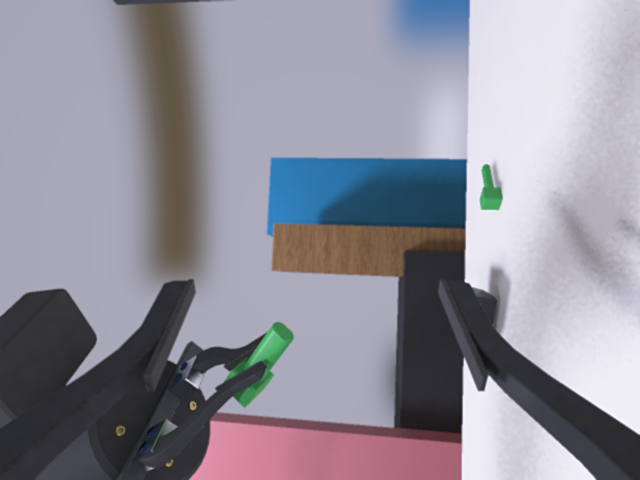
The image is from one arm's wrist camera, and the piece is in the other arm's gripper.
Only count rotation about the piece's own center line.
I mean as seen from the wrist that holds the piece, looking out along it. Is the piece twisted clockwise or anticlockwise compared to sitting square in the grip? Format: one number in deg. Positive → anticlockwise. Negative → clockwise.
24

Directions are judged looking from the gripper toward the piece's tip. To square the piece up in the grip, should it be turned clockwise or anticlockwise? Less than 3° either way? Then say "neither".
clockwise

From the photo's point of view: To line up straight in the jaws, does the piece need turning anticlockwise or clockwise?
anticlockwise
